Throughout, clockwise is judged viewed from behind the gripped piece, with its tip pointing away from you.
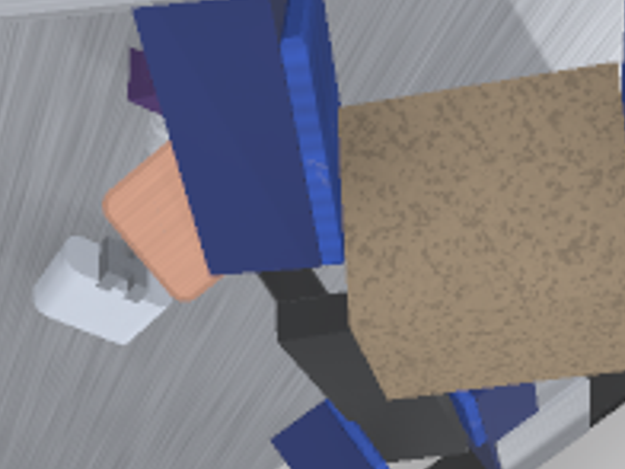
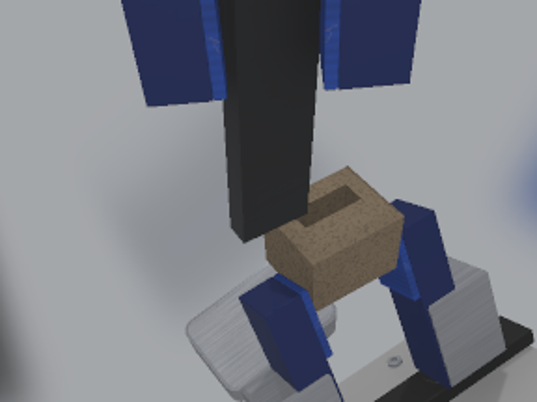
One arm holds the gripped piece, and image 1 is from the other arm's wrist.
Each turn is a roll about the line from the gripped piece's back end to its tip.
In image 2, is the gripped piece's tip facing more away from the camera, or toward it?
Away
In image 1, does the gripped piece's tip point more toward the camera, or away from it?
Toward
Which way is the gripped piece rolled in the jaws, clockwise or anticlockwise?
Anticlockwise
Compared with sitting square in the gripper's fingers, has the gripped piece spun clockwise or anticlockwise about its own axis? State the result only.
Anticlockwise
